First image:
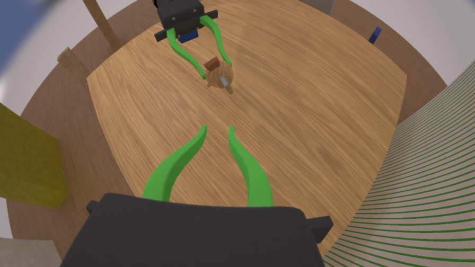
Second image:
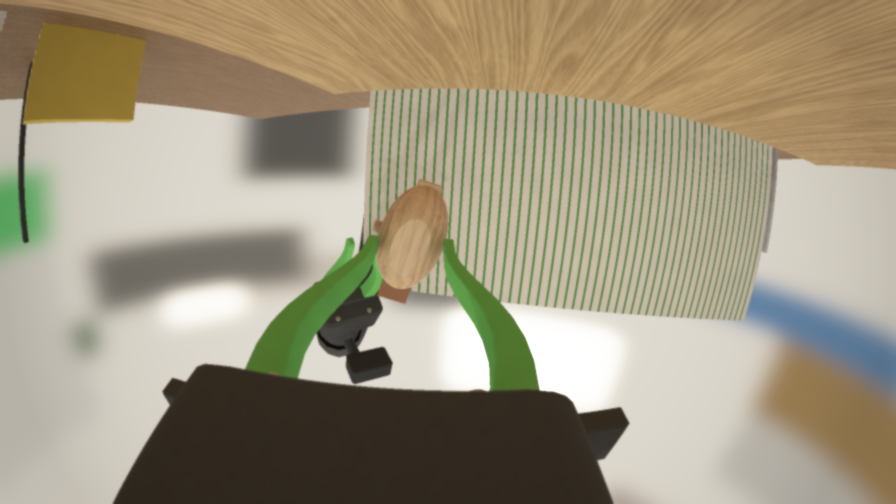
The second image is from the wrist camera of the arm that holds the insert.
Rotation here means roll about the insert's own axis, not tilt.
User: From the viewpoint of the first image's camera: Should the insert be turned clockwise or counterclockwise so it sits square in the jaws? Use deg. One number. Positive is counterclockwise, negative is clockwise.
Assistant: -16
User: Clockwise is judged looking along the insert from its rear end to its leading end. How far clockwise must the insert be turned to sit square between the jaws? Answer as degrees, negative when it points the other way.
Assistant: -16
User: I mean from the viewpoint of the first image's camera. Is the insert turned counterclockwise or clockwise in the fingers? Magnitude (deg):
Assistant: counterclockwise, 16 degrees
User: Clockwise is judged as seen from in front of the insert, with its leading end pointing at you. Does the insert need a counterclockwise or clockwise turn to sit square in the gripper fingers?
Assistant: clockwise
